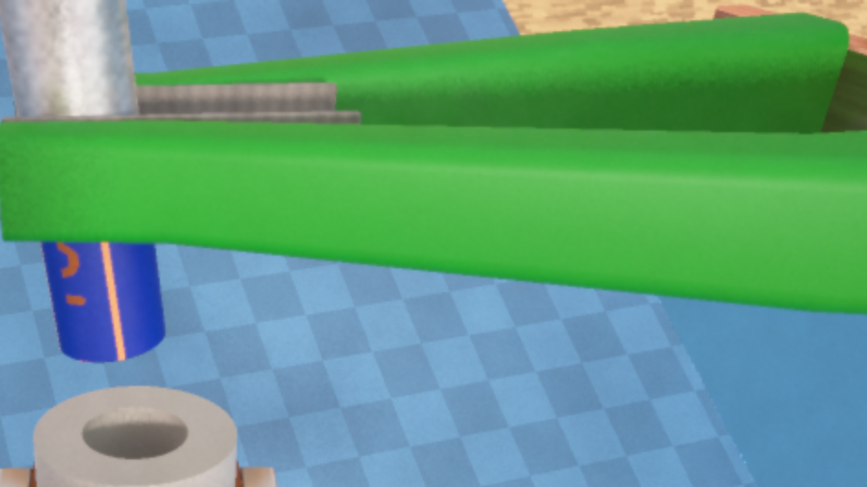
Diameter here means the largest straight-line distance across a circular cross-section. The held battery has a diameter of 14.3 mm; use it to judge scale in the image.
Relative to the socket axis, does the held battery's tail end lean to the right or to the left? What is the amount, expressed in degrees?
7° left
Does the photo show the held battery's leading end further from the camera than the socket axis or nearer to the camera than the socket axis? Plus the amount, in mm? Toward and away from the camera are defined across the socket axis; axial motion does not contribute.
2 mm further
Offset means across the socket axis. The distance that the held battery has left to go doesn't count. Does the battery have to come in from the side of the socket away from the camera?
Yes
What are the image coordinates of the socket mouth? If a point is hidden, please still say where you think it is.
(135, 432)
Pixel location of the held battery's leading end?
(112, 340)
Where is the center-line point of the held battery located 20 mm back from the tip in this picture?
(90, 191)
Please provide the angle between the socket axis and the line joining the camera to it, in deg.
61
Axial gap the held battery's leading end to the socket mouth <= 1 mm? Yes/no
No
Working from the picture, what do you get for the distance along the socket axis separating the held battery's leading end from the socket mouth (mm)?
13
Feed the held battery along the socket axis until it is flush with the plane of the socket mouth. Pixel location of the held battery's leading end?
(115, 426)
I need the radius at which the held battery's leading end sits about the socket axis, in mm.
3
